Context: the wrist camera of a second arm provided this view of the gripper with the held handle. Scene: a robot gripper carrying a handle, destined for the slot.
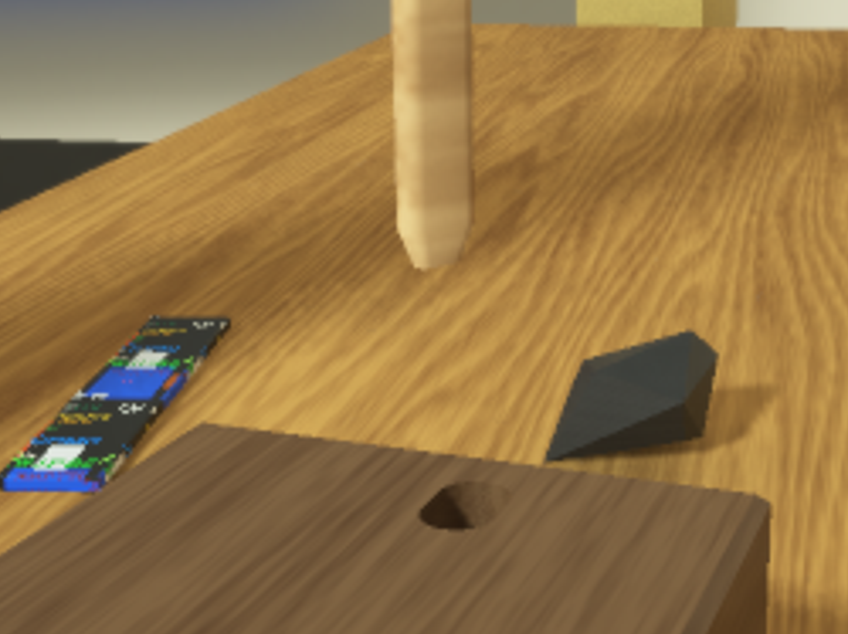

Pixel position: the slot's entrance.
x=465, y=505
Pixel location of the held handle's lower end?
x=436, y=263
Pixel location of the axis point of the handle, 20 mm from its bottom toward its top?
x=433, y=63
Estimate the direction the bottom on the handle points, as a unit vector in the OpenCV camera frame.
[0.01, 0.96, 0.27]
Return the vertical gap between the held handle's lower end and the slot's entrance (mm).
29.0 mm
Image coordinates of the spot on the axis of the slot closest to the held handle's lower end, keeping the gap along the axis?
x=460, y=247
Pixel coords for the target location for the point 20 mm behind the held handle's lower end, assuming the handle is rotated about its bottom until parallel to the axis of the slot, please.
x=432, y=63
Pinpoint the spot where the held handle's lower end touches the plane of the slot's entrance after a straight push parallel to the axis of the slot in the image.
x=442, y=530
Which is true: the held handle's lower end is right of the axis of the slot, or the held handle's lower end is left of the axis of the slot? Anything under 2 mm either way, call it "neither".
left
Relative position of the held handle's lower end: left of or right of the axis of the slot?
left
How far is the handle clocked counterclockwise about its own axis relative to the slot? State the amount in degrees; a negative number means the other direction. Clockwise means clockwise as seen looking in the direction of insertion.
-34
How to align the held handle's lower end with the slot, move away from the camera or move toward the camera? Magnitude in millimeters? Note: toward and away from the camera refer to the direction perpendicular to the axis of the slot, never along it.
away, 6.4 mm
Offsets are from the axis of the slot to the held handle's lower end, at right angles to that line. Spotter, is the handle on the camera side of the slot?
Yes
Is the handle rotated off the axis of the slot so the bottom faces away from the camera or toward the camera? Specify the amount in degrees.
0 deg
